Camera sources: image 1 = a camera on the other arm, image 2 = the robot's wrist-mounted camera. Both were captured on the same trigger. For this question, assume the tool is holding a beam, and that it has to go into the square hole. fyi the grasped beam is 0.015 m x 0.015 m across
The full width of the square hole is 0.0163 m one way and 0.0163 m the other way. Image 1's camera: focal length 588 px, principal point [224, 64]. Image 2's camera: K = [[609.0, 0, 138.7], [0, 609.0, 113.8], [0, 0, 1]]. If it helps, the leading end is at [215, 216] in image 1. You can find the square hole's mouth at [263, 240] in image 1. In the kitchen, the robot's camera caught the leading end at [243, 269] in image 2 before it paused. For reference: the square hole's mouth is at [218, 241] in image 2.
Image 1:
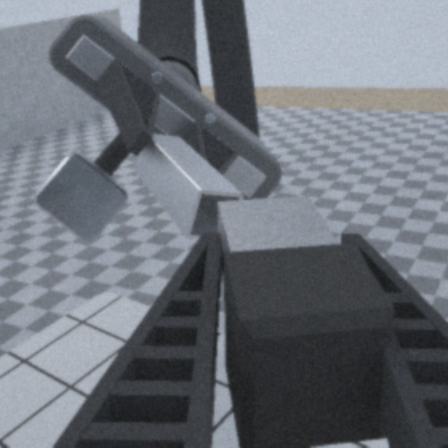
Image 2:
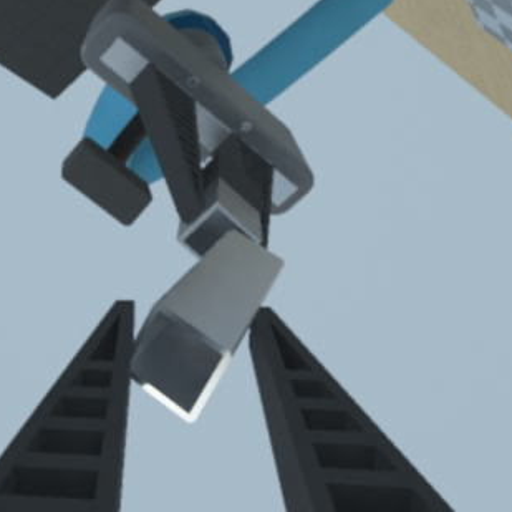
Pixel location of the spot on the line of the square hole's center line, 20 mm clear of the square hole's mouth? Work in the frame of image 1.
[248, 199]
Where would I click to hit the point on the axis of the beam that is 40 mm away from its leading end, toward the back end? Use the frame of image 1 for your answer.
[167, 164]
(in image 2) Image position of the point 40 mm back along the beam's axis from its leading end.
[192, 338]
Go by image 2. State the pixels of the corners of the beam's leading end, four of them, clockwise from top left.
[231, 227], [286, 261], [256, 312], [203, 277]
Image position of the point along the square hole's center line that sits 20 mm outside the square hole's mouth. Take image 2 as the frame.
[217, 274]
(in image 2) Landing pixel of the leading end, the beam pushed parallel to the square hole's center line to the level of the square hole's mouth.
[240, 197]
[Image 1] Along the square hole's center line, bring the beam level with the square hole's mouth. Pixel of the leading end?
[236, 308]
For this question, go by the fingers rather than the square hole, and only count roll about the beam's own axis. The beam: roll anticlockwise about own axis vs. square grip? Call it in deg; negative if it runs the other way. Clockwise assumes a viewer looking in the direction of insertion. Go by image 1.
-25
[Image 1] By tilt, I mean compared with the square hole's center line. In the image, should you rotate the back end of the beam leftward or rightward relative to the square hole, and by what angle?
Rightward, 17°
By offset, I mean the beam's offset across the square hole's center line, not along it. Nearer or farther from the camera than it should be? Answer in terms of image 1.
farther
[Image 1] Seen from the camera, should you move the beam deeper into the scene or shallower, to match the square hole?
Shallower
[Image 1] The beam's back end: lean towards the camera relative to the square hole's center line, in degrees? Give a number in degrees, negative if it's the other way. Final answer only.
7
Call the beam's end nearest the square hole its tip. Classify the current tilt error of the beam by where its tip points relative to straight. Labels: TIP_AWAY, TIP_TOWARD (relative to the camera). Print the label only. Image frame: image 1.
TIP_AWAY
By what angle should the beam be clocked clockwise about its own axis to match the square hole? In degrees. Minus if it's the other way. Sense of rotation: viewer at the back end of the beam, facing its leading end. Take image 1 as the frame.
17
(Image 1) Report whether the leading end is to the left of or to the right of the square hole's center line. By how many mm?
left, 10 mm
